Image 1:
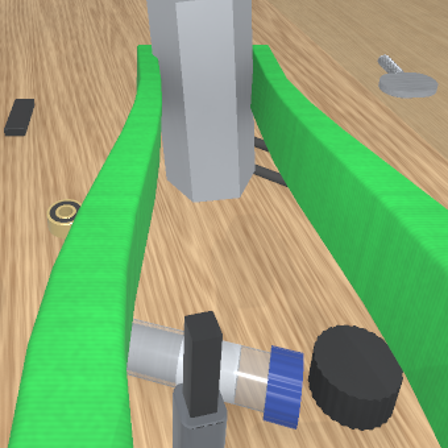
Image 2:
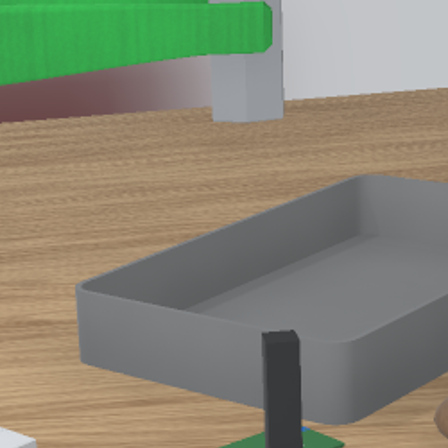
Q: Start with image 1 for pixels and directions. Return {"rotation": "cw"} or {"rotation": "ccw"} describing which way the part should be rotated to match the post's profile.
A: {"rotation": "ccw"}
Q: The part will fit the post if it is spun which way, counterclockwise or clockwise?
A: counterclockwise
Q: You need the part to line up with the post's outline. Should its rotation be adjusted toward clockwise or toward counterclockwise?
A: It should be adjusted toward counterclockwise.
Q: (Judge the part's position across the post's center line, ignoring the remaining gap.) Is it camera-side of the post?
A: Yes.
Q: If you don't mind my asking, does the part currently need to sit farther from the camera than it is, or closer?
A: farther
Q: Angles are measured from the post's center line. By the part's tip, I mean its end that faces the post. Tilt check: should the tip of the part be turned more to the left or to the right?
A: left
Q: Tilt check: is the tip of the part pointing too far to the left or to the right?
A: right
